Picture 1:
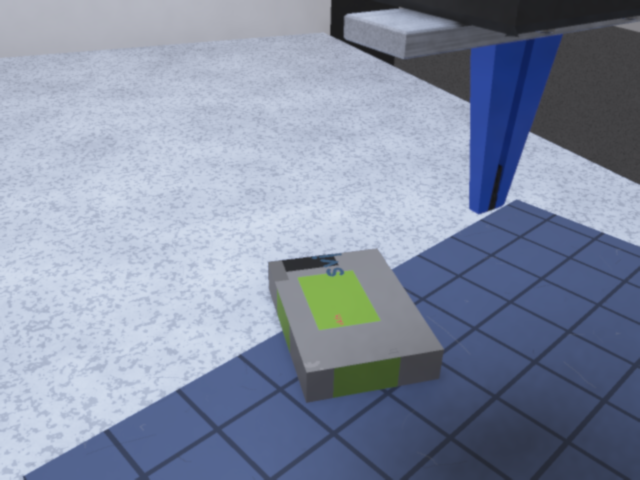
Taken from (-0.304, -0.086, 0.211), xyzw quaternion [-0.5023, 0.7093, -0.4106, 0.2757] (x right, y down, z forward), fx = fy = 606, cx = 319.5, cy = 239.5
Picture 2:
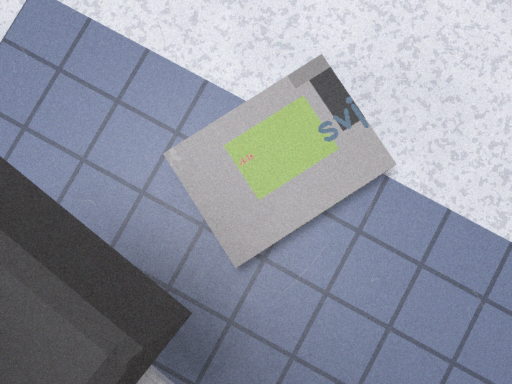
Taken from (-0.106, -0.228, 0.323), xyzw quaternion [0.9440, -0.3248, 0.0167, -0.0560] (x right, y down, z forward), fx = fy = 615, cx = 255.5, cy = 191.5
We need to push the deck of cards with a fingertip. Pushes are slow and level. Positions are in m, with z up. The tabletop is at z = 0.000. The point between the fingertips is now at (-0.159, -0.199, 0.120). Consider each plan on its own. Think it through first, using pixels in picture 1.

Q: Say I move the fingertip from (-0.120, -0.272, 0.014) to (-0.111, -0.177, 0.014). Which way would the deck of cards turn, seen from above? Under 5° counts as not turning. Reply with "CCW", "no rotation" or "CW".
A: Center of mass: (346, 315)
Path: (531, 340) to (351, 370)
Looking along the push, its line passes 0.046 m left of the center of mass.
Pushing on the left turns it clockwise.
Answer: CW

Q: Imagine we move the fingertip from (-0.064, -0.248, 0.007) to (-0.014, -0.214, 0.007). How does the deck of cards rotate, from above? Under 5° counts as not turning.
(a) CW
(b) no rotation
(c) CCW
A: Center of mass: (346, 315)
Path: (434, 298) to (344, 263)
Looking along the push, its line passes 0.046 m right of the center of mass.
Pushing on the right turns it counterclockwise.
Answer: c

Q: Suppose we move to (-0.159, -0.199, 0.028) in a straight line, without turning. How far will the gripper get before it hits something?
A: Path of the gripper's tip: (486, 208) to (449, 412)
Height above the table: 0.120 m to 0.028 m
Nothing is in the way.
Answer: All the way

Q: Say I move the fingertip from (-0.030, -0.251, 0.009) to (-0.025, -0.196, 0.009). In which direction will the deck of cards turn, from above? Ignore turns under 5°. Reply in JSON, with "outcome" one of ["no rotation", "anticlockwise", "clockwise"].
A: Center of mass: (346, 315)
Path: (411, 264) to (324, 275)
Looking along the push, its line passes 0.041 m right of the center of mass.
Pushing on the right turns it counterclockwise.
Answer: {"outcome": "anticlockwise"}

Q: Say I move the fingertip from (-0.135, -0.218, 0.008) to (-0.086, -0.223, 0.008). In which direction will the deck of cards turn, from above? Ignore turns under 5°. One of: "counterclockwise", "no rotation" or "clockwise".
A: Center of mass: (346, 315)
Path: (453, 395) to (412, 329)
Looking along the push, its line passes 0.031 m right of the center of mass.
Pushing on the right turns it counterclockwise.
Answer: counterclockwise

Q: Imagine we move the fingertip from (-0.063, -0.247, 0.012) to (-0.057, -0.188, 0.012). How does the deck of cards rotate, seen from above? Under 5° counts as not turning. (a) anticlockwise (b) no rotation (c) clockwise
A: Center of mass: (346, 315)
Path: (432, 290) to (331, 304)
Looking along the push, its line passes 0.008 m right of the center of mass.
Pushing on the right turns it counterclockwise.
Answer: a
